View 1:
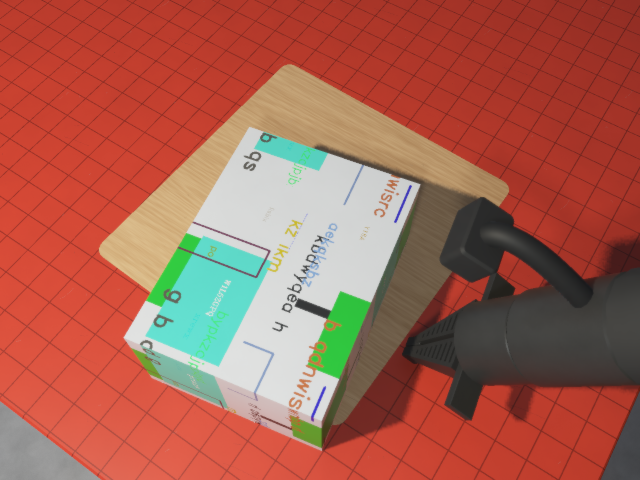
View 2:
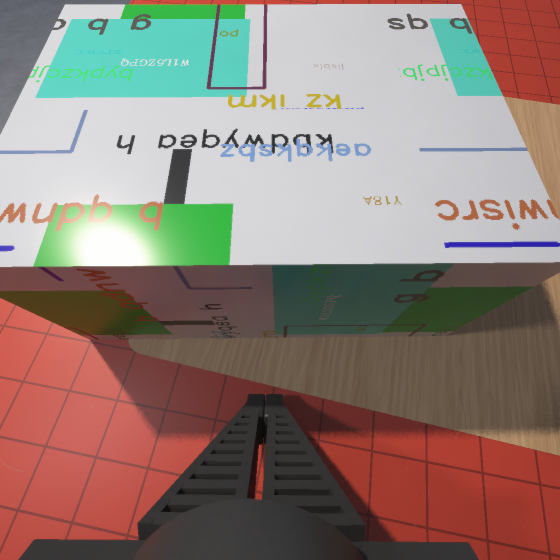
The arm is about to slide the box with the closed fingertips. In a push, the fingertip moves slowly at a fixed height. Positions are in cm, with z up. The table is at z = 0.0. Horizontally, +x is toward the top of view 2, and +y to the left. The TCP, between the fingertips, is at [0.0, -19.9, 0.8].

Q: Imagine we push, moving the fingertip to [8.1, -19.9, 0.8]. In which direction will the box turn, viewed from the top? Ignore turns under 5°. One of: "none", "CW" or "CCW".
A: none

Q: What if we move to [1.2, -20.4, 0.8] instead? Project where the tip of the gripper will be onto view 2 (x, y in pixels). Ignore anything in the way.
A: [276, 378]

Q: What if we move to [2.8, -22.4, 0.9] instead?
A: [315, 345]

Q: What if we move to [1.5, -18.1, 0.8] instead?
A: [227, 372]
